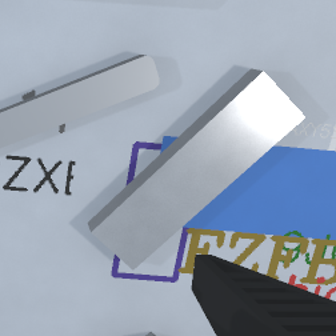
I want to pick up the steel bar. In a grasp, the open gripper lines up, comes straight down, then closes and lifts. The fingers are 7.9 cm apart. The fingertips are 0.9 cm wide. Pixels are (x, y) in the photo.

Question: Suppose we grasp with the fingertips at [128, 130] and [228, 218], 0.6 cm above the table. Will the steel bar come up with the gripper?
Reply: Yes
